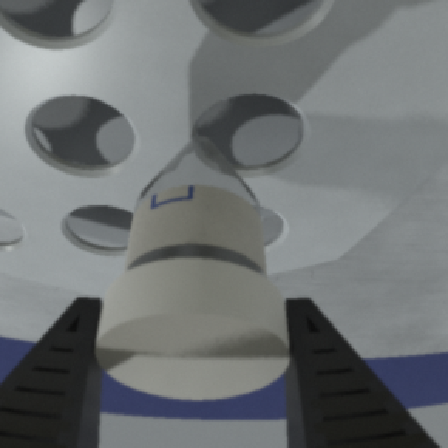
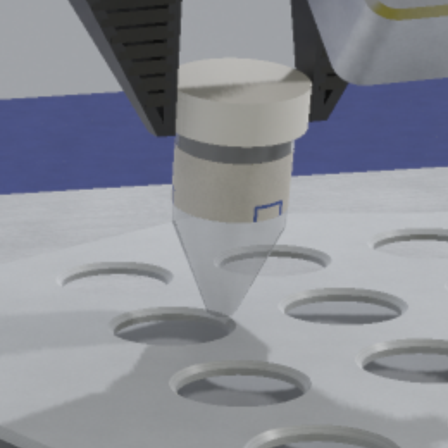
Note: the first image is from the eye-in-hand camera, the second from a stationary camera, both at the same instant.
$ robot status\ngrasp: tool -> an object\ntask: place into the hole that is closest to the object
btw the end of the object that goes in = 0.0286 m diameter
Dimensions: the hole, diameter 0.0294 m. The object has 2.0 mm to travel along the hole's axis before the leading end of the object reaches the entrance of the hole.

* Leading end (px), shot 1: [200, 147]
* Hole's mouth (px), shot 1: [251, 139]
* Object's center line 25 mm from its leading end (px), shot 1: [197, 214]
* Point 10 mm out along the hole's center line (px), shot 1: [253, 167]
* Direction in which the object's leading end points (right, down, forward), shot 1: [0.02, -0.57, 0.82]
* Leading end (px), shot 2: [221, 311]
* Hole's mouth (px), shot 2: [171, 325]
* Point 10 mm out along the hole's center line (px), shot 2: [170, 288]
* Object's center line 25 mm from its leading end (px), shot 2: [227, 222]
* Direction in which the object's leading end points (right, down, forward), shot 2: [0.02, 0.91, 0.41]
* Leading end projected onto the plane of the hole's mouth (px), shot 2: [221, 318]
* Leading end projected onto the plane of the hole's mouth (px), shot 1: [200, 141]

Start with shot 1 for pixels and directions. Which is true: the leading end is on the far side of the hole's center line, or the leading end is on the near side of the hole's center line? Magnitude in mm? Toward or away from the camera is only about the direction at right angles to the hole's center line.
0.0 mm

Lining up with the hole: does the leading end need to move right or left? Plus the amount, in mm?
13.7 mm right

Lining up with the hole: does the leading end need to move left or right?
Right

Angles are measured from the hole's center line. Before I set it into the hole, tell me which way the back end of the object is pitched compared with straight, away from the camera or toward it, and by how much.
Toward the camera by 9°

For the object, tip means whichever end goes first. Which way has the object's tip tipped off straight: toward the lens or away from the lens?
Away from the lens, by 9°.

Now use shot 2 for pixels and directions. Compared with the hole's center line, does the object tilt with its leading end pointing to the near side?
No

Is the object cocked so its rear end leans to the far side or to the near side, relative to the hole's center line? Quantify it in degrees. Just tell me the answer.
8° to the near side
